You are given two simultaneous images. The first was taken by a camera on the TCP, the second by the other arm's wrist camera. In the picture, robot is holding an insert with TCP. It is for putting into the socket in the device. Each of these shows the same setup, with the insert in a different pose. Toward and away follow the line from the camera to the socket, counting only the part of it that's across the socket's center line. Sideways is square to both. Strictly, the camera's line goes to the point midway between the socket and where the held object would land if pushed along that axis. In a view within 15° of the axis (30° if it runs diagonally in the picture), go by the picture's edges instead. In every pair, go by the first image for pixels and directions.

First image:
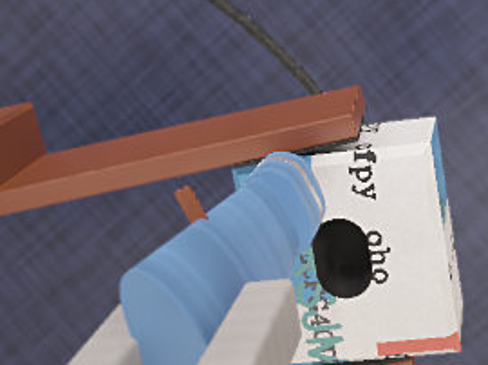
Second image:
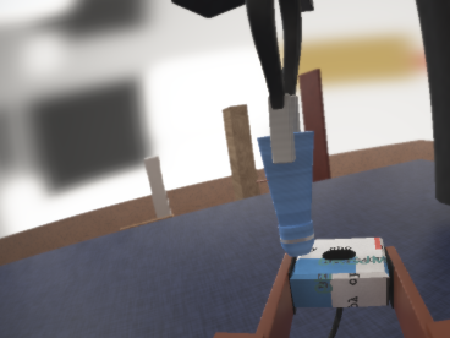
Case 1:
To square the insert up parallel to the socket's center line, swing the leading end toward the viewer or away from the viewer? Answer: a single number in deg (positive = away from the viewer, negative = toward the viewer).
-1
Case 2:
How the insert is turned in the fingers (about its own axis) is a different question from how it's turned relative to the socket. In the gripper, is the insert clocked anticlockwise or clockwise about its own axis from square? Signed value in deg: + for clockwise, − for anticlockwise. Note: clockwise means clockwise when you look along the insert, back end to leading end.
-20
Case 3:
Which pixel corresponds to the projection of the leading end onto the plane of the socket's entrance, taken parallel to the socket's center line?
(302, 172)

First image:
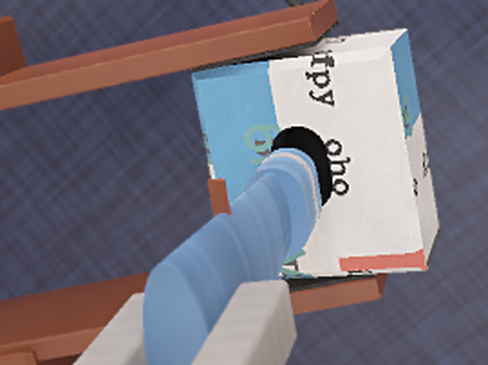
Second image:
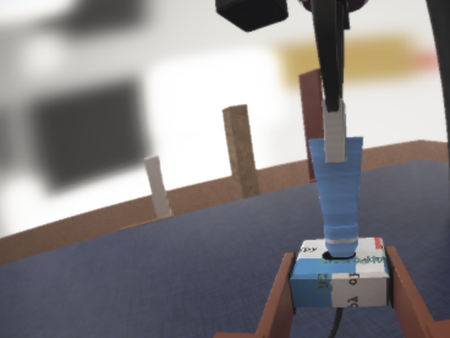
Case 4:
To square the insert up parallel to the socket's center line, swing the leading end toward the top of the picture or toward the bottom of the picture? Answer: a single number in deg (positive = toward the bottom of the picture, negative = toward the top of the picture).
-1
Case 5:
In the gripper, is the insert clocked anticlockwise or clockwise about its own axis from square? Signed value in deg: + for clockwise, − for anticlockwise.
0
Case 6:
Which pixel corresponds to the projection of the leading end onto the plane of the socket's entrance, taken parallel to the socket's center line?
(299, 177)

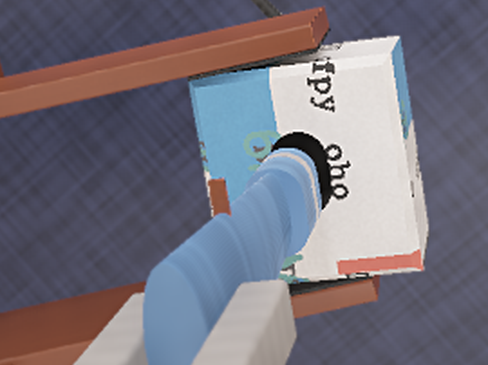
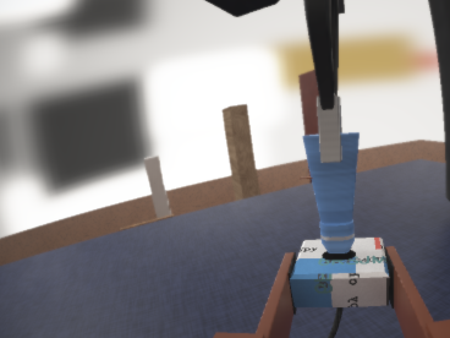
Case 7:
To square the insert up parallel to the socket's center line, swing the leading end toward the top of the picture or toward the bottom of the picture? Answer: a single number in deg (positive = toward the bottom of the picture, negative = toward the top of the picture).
0
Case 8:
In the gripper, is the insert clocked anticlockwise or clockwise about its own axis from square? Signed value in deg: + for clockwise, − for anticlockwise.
0
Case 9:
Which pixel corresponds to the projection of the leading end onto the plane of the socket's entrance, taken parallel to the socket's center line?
(301, 174)

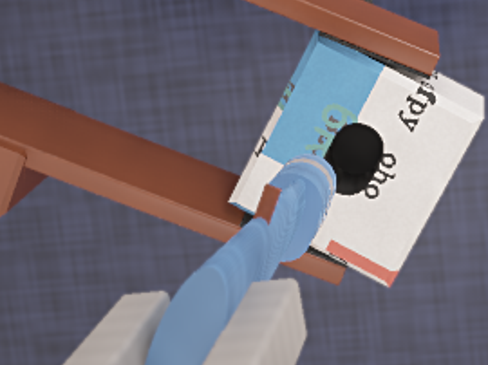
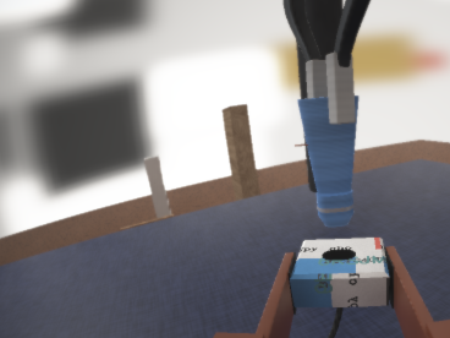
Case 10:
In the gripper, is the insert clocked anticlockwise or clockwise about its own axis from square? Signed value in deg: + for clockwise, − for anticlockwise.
28
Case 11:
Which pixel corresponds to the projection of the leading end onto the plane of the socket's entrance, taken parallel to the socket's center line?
(330, 150)
